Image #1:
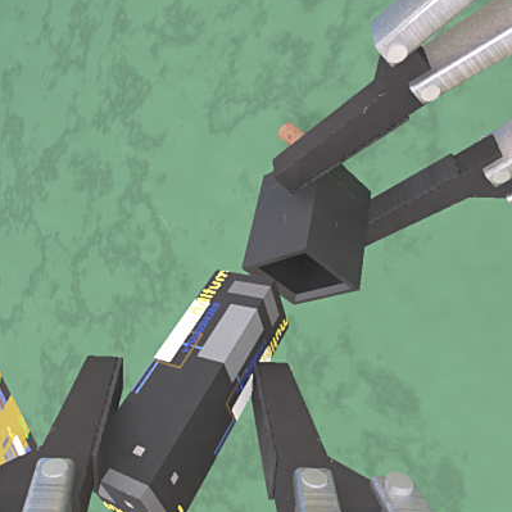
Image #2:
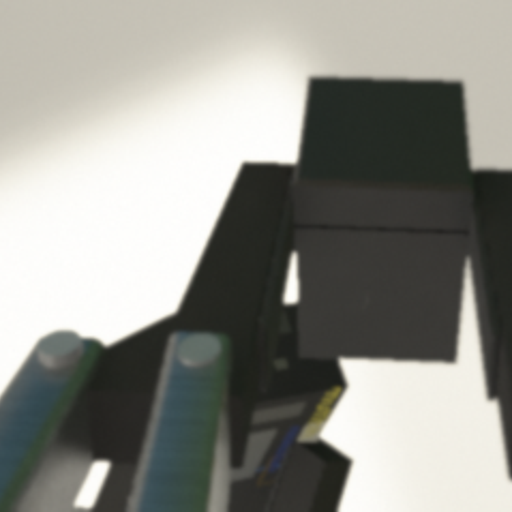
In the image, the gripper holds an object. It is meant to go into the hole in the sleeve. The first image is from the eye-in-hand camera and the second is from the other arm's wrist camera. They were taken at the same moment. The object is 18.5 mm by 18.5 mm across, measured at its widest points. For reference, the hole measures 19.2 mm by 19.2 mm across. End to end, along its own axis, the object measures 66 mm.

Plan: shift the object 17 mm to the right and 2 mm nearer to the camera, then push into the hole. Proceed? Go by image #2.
No. Swing the object's rear end 18° to the right and 4° nearer to the camera, pivoting on its tip. Turn it 24° anticlockwise, as seen from its rear end. Then make that move, and slide it straight in.
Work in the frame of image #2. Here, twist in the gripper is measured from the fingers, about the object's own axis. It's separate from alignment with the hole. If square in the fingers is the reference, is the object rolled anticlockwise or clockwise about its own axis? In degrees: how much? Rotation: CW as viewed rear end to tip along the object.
Anticlockwise, 22°
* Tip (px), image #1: (252, 297)
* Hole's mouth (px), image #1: (299, 279)
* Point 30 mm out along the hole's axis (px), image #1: (283, 369)
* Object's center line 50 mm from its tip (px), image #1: (160, 445)
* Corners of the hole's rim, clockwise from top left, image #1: (256, 271), (304, 256), (344, 287), (295, 298)
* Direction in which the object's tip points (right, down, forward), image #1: [0.50, -0.66, 0.56]
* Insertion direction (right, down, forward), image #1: [0.25, -0.85, 0.47]
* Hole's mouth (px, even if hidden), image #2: (379, 297)
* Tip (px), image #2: (288, 347)
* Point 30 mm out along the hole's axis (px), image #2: (376, 402)
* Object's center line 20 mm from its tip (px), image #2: (259, 404)
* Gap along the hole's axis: 15 mm
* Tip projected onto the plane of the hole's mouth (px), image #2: (285, 291)
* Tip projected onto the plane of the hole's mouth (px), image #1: (262, 253)
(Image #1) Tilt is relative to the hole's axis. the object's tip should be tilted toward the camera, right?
yes
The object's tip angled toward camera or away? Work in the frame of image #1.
away
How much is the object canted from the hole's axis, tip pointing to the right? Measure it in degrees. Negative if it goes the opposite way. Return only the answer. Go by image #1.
15
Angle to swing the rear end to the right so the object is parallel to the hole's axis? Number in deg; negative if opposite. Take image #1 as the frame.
15
